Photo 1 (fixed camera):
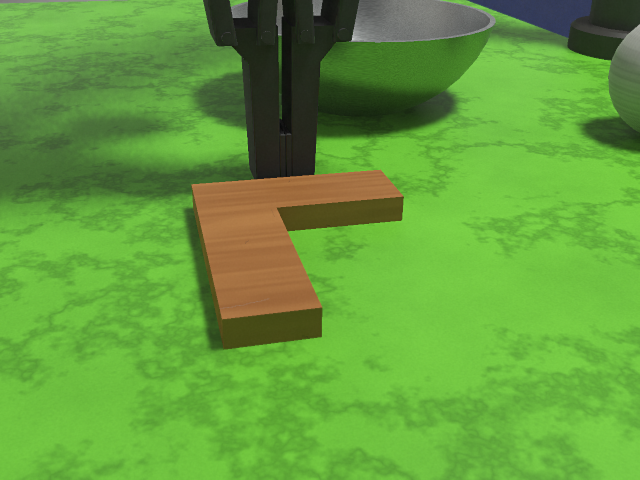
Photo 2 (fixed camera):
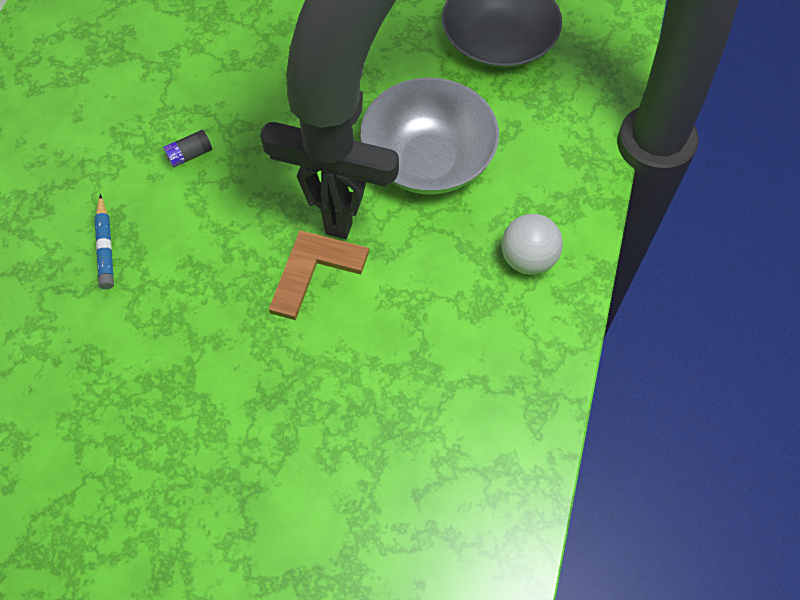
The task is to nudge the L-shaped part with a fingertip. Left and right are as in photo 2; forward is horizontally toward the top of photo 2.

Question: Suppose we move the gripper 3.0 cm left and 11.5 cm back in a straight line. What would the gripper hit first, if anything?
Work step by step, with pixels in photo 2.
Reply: Path of the gripper's tip: [339, 228] to [307, 323]
Height above the table: 0.5 cm to 0.5 cm
After 0.6 cm, a finger hits the L-shaped part at [334, 239].
Answer: The L-shaped part
